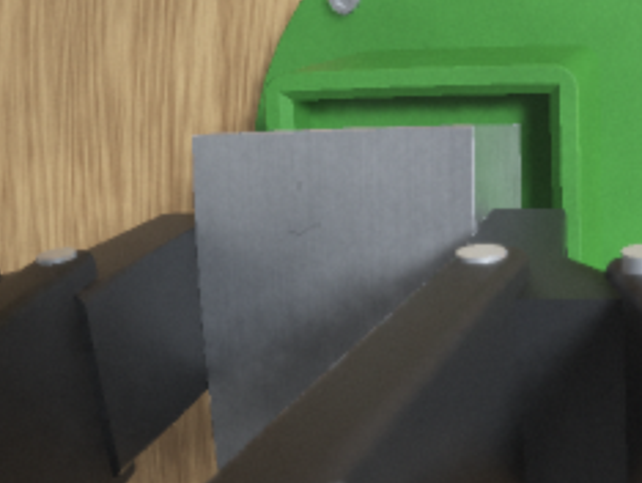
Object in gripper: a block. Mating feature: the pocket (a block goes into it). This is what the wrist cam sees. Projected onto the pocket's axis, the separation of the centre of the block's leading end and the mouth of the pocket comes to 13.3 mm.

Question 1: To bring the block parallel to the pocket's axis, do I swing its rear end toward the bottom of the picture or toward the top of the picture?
Down
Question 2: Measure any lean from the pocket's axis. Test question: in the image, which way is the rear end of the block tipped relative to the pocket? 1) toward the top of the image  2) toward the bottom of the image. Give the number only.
1
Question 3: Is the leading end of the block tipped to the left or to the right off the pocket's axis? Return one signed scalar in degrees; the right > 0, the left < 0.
1
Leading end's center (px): (404, 282)
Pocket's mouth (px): (423, 259)
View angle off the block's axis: 19°
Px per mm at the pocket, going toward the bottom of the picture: 6.0
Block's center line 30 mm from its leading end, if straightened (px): (342, 358)
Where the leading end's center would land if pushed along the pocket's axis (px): (425, 257)
